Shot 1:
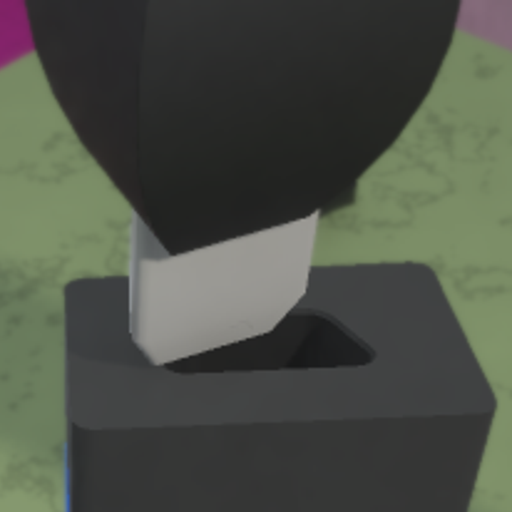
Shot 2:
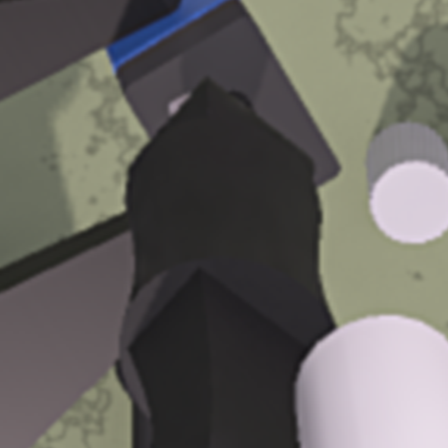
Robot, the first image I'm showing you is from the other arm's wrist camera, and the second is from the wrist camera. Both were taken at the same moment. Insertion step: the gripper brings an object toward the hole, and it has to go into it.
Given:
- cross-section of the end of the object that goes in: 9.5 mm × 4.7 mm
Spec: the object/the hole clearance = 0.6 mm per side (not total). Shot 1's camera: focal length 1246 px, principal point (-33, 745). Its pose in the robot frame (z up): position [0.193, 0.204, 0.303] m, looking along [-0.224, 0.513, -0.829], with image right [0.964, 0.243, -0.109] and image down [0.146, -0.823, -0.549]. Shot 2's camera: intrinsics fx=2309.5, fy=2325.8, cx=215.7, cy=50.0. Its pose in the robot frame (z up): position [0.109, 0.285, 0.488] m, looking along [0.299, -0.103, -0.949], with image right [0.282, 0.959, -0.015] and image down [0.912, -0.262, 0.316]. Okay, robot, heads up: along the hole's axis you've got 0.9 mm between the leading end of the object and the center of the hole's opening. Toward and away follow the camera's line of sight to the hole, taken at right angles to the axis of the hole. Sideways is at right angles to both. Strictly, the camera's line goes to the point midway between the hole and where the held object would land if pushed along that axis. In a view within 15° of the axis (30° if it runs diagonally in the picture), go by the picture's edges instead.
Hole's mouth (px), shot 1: (263, 339)
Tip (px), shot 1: (199, 329)
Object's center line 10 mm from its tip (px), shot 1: (216, 146)
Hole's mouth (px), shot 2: (233, 132)
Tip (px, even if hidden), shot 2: (217, 109)
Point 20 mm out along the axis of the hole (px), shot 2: (266, 193)
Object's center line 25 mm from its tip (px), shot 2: (223, 203)
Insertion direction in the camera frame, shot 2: [-0.15, -0.27, 0.95]
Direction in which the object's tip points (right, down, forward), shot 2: [-0.02, -0.33, 0.94]
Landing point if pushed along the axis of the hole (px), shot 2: (215, 107)
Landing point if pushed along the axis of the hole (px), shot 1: (198, 344)

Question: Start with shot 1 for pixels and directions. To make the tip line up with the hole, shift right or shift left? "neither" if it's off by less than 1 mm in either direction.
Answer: Right

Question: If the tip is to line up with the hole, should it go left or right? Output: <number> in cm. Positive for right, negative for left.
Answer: 0.33

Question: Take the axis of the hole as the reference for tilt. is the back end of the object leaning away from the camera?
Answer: no

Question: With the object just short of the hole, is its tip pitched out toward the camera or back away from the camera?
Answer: Back away from the camera

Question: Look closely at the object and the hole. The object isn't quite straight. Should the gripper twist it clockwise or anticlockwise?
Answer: clockwise

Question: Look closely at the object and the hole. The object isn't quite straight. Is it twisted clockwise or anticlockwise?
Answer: anticlockwise

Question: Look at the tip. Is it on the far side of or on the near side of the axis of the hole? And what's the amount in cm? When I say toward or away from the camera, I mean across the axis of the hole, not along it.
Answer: Near side, 0.08 cm

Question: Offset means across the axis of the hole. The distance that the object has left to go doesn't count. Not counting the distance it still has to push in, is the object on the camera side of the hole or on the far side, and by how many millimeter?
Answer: On the camera side, 0.8 mm.

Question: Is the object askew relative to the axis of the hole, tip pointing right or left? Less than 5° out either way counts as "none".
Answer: none

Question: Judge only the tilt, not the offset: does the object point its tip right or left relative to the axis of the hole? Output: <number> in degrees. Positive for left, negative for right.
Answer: 1
